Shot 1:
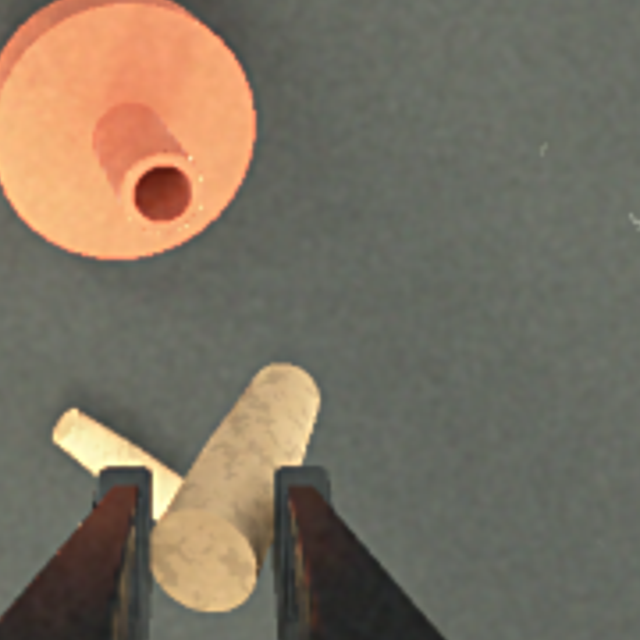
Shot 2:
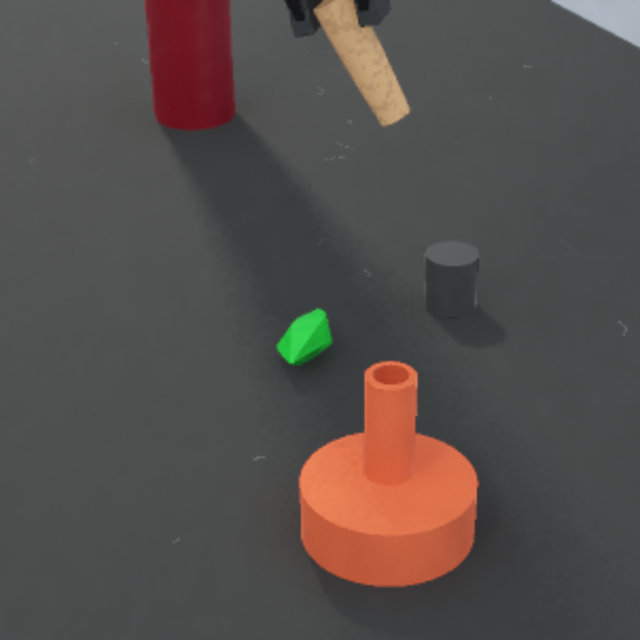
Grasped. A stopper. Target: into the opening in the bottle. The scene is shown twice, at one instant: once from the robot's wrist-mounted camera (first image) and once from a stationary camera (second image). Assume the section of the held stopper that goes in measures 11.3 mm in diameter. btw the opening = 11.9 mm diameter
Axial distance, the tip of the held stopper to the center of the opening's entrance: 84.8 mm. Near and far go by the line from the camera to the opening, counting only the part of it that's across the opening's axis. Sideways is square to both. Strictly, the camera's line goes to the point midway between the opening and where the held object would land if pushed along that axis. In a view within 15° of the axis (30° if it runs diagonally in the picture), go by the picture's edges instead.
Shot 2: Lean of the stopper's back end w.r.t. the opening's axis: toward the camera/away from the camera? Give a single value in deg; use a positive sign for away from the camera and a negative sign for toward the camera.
+7.9
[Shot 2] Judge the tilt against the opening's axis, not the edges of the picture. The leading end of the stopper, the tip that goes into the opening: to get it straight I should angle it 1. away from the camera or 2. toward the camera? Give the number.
1
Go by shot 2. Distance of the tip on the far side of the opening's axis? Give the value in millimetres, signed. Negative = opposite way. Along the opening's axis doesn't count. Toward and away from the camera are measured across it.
+1
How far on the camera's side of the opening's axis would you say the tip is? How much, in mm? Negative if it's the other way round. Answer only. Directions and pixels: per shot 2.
-1
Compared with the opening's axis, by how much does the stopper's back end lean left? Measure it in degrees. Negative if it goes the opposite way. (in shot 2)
+29.4
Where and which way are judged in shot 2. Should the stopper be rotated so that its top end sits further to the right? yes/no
yes
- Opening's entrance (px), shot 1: [162, 193]
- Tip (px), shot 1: [285, 395]
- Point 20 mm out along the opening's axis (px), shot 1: [184, 229]
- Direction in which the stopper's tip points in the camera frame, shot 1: [0.29, -0.24, 0.93]
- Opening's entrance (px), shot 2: [390, 374]
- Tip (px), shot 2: [395, 117]
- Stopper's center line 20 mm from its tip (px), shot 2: [361, 54]
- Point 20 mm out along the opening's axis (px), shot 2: [392, 319]
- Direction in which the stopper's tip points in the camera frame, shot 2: [0.50, 0.77, 0.40]
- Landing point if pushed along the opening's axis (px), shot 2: [390, 372]
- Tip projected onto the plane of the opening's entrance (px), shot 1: [160, 189]
